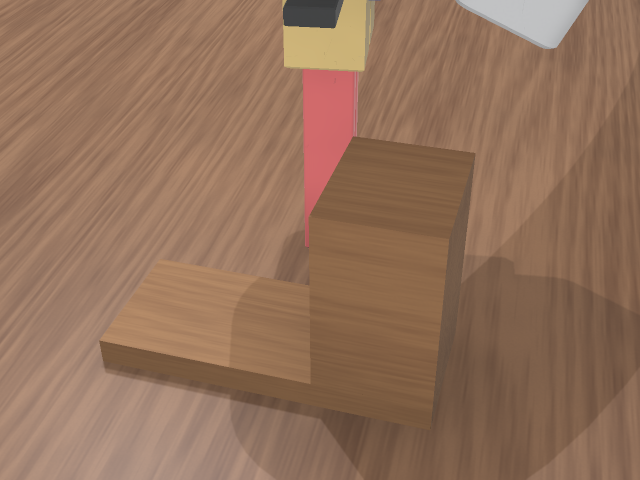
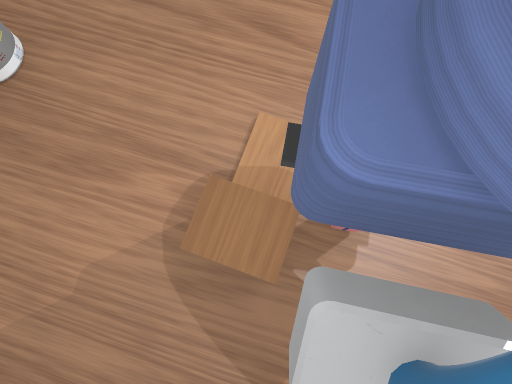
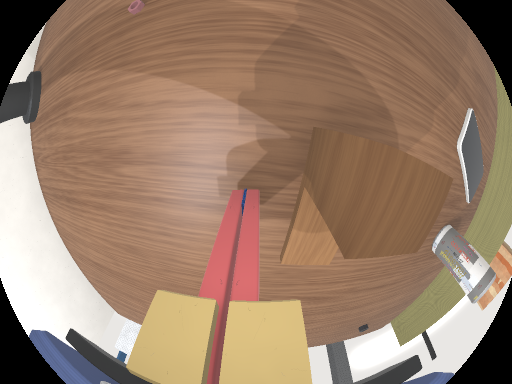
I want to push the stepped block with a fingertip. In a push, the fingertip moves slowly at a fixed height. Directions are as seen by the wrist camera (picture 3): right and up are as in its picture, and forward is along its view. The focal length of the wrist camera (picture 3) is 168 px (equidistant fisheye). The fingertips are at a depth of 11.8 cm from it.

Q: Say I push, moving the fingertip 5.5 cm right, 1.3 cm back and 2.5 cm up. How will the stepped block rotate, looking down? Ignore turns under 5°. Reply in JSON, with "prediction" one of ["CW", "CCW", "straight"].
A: {"prediction": "CW"}
